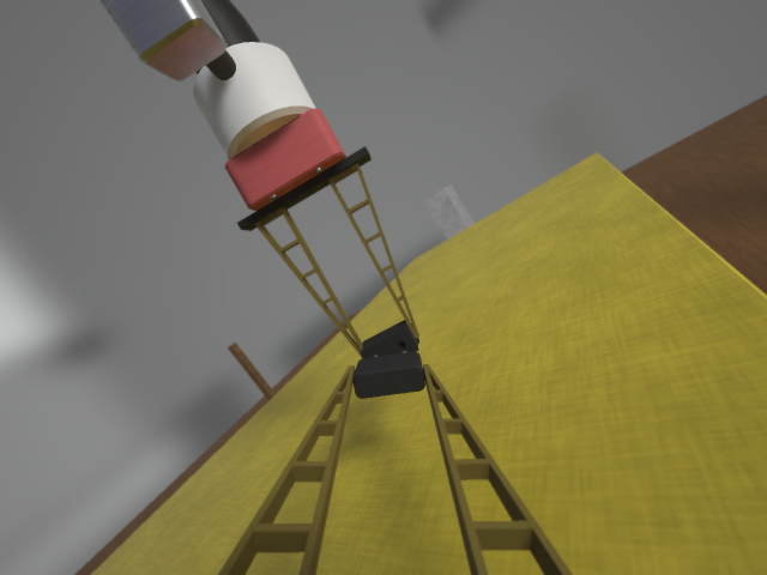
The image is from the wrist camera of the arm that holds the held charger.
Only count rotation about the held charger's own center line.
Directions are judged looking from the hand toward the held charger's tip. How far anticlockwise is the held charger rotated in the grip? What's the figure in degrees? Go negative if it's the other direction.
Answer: 8
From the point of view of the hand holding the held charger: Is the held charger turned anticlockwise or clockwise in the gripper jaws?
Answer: Anticlockwise
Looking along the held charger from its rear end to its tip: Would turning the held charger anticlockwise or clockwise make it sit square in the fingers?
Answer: Clockwise
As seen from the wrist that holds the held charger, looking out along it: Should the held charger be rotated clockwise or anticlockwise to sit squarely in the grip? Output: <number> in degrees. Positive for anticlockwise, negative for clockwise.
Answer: -8
